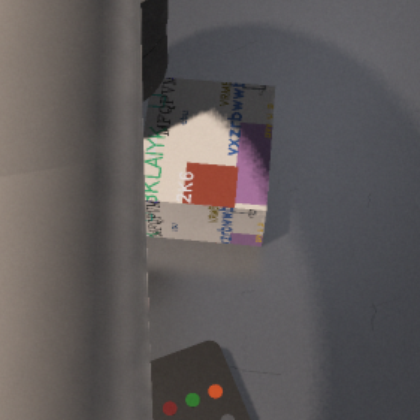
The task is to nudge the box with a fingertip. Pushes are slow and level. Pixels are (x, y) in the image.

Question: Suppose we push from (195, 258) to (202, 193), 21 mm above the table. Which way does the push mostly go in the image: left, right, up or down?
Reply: up

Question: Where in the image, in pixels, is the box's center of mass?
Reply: (206, 160)

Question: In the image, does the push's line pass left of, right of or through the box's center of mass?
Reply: Through it

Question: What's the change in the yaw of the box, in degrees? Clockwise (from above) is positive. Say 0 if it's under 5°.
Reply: 0
